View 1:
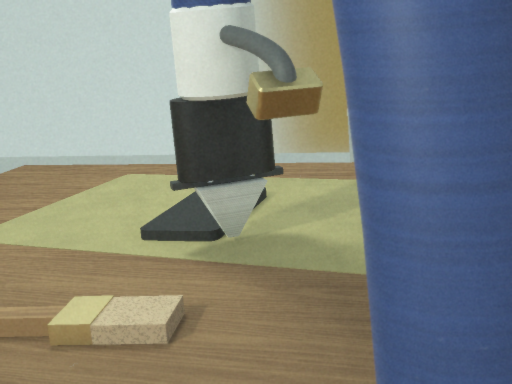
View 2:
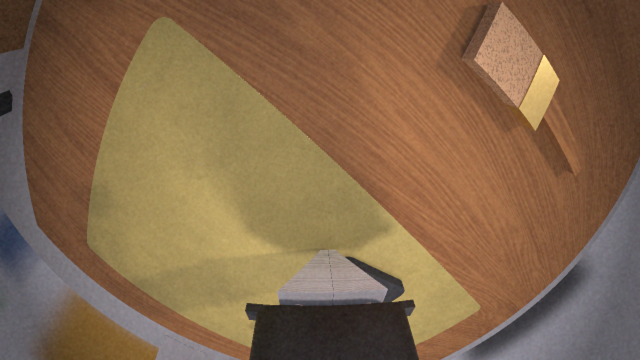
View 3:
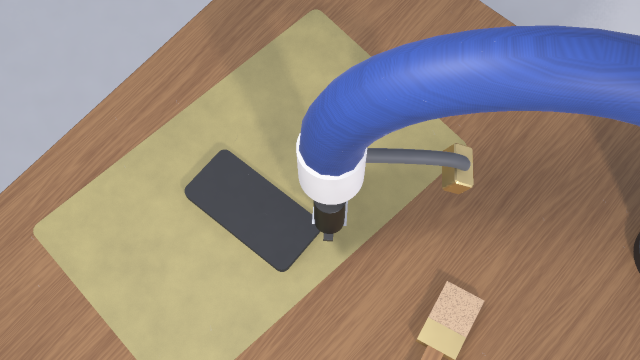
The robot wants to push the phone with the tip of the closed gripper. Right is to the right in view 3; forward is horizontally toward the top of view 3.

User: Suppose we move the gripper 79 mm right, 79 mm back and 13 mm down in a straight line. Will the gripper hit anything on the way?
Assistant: Yes.
